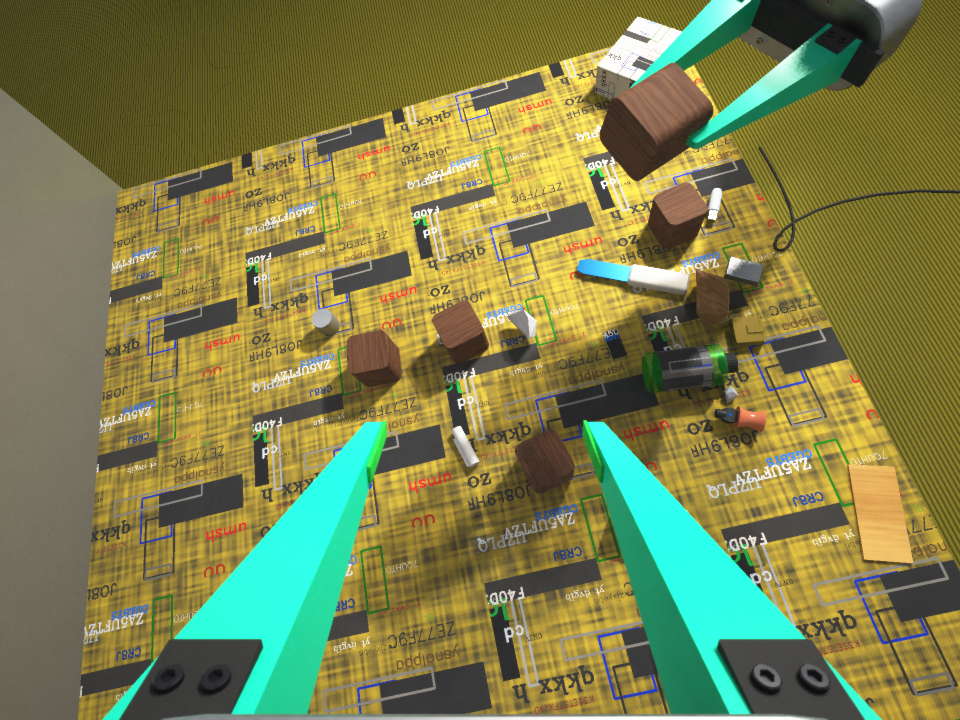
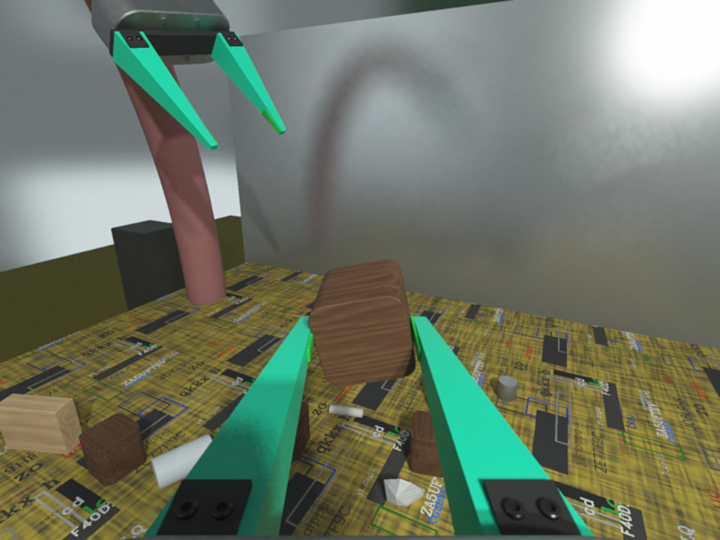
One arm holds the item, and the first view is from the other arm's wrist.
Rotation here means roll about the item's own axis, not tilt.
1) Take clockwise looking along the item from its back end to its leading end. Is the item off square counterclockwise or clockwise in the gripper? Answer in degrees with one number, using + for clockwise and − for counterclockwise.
-13
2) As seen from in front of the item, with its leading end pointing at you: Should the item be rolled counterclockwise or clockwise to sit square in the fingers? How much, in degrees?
Counterclockwise, 13°
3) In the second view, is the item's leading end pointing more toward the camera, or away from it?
Away
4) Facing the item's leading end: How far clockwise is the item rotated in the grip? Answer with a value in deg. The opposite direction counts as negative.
13
